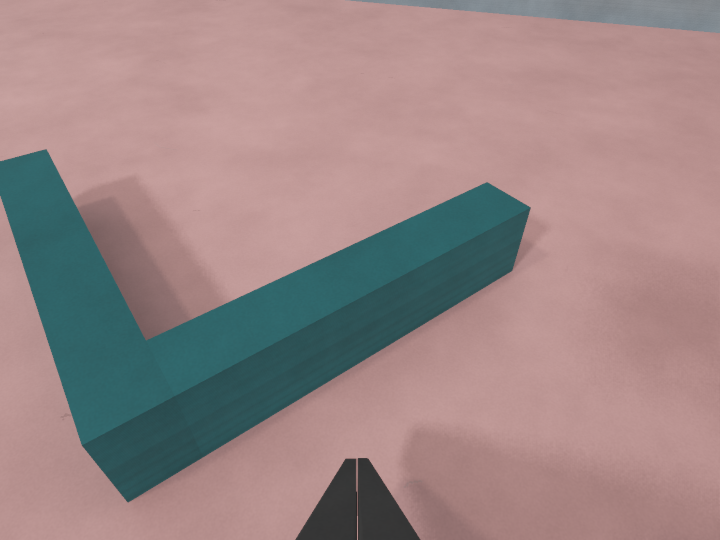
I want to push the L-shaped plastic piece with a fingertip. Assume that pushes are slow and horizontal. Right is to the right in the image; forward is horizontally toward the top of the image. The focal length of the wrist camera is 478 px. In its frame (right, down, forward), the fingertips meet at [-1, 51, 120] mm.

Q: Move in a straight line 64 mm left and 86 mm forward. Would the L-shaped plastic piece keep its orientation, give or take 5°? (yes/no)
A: yes

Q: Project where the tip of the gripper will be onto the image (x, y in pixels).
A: [192, 250]

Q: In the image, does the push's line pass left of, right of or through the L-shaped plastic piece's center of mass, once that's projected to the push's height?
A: Through it
